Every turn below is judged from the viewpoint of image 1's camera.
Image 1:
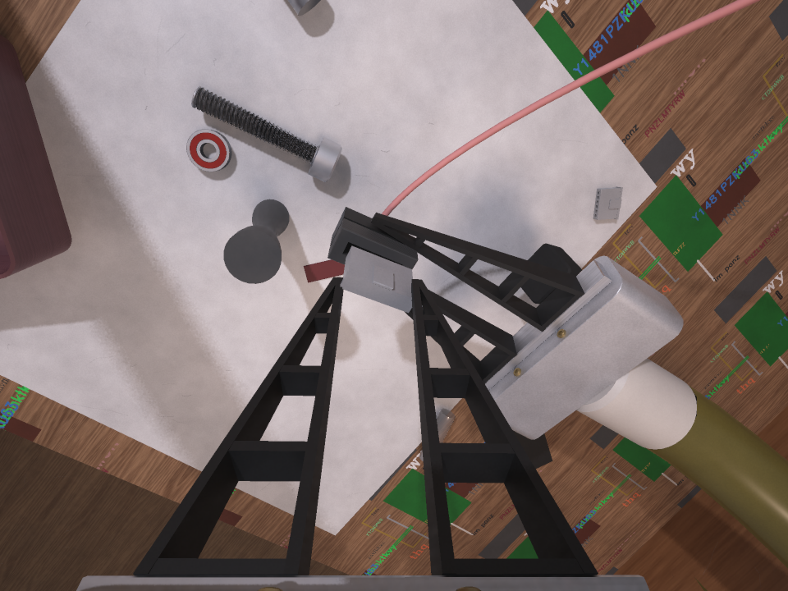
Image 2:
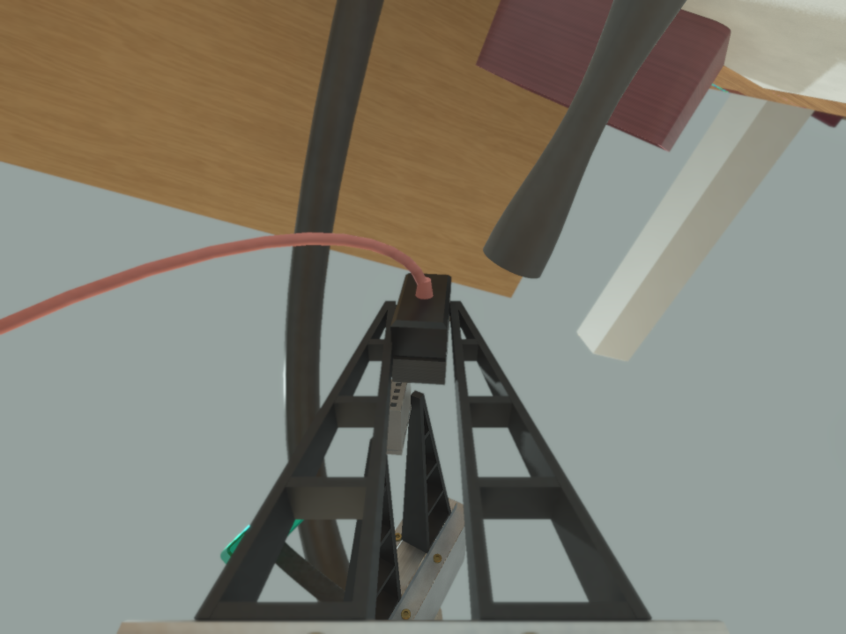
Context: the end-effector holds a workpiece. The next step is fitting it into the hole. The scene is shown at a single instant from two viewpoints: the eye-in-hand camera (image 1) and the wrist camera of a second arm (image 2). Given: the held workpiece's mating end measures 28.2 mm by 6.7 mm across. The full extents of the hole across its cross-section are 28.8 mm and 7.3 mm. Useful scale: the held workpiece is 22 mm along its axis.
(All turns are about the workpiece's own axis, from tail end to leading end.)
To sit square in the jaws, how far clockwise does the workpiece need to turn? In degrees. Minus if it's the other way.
-22.9
